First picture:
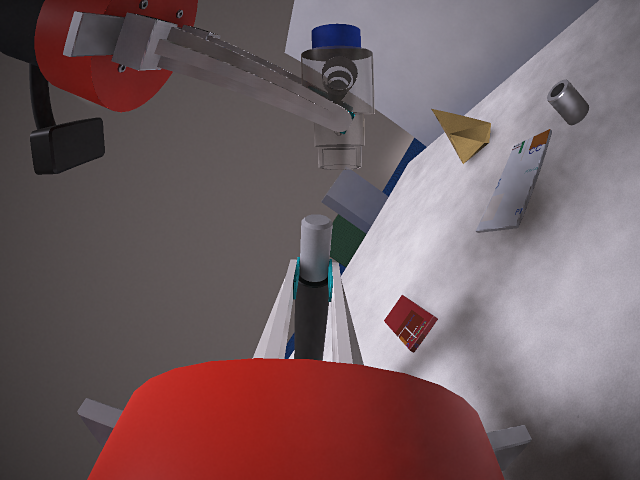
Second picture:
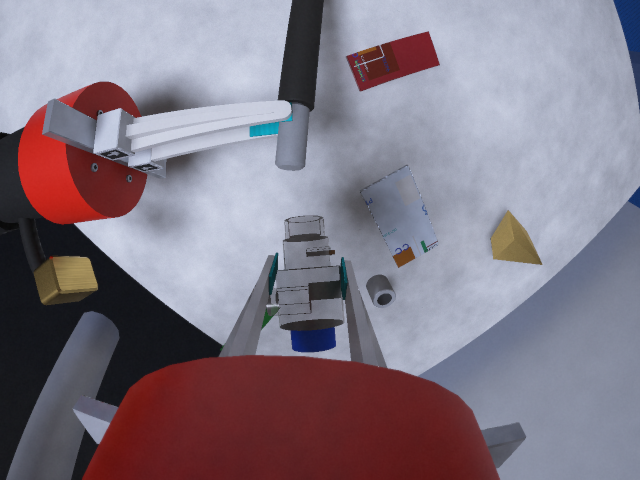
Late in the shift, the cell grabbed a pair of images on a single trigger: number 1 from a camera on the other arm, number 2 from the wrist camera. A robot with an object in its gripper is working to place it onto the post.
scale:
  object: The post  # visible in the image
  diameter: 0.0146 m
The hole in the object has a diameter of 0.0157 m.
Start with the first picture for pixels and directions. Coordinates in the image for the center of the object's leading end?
(339, 167)
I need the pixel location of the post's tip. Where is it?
(317, 219)
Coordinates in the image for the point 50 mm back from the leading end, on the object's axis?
(337, 58)
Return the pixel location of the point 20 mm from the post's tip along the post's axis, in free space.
(319, 178)
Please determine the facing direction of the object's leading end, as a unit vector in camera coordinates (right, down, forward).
[0.03, 0.93, 0.36]
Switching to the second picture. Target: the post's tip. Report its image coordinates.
(289, 168)
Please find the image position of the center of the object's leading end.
(303, 219)
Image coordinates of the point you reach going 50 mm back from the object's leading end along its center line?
(311, 320)
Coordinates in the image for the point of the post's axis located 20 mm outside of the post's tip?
(286, 209)
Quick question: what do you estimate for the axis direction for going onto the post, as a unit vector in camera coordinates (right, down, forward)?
[0.07, -1.00, 0.01]
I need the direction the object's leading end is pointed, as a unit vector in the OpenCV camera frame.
[-0.08, -0.99, 0.11]
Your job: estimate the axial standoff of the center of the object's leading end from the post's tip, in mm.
23.6 mm
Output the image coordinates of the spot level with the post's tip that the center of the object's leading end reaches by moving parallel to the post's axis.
(307, 172)
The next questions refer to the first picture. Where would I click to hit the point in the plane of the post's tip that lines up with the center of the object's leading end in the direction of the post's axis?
(335, 213)
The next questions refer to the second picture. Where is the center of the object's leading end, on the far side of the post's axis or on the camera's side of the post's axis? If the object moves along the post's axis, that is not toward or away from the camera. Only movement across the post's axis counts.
Far side
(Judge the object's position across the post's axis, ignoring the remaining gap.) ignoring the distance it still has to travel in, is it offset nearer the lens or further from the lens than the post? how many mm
further from the lens, 7.8 mm
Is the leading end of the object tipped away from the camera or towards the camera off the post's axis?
Away
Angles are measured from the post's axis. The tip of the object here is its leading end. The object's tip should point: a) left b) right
b
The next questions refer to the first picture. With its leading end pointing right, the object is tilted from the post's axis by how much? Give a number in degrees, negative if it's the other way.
6
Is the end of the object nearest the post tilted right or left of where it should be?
right
